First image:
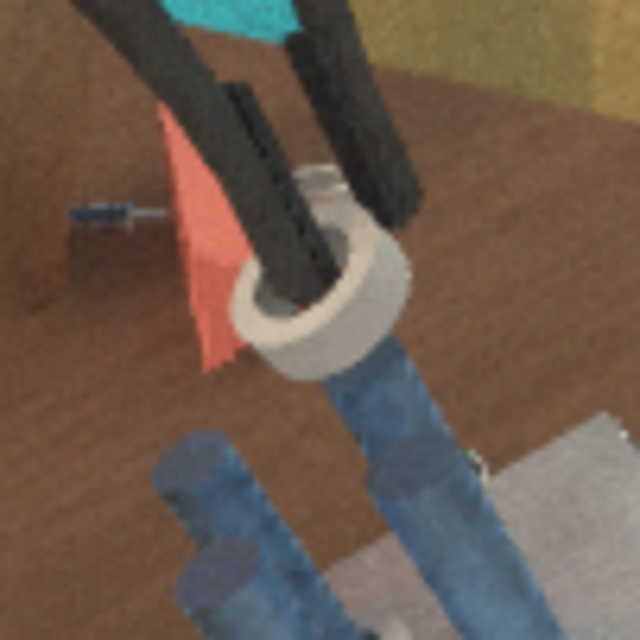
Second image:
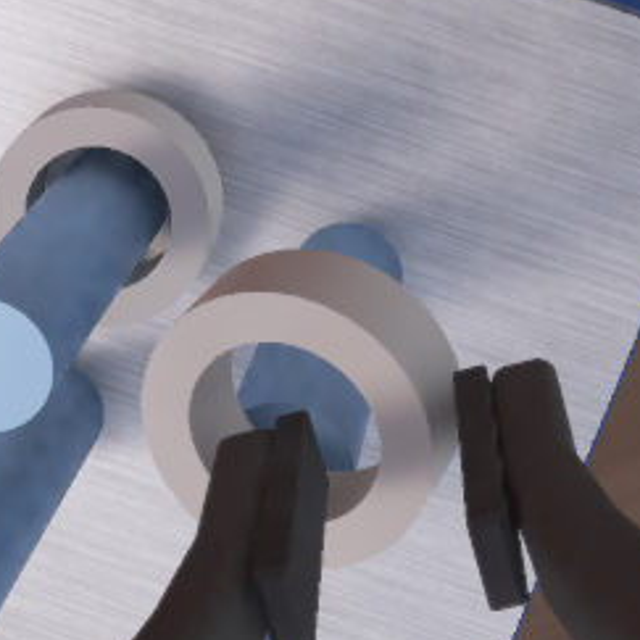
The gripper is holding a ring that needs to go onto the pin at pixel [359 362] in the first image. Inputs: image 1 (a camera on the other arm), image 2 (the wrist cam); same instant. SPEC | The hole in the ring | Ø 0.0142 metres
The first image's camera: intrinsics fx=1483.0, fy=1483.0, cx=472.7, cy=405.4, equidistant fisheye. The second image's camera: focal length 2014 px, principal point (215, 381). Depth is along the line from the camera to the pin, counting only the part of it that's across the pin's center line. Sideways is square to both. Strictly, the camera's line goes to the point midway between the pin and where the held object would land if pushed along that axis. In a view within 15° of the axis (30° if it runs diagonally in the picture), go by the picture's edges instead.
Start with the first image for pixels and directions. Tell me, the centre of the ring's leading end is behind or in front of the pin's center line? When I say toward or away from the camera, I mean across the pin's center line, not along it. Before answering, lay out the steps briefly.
The first image: leading end at (338, 308), pin at (359, 362)
The second image: leading end at (322, 384), pin at (282, 469)
Let g be the gap along the axis, d the offset away from the first image's camera, and s the offset to the right in the first image
s ≈ 1.1 mm
In the first image it looks 7.1 mm out along the axis: 0.87 g + 0.5 d = 7.1
In the second image it looks -6.7 mm out along the axis: 0.41 g - 0.91 d - 0.02 s = -6.7
Solving: g = 3.1 mm, d = 8.7 mm
Final answer: Behind
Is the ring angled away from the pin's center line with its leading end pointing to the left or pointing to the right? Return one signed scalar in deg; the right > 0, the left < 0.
11
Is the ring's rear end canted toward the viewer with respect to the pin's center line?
Yes
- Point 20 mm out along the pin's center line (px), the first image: (282, 231)
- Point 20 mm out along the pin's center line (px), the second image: (242, 587)
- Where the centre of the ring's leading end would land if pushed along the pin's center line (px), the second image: (327, 369)
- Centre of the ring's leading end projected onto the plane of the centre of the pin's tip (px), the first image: (349, 328)
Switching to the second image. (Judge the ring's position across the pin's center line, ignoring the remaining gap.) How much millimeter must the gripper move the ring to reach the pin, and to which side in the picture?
0.9 mm to the left
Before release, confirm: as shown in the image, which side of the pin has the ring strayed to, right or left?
Right
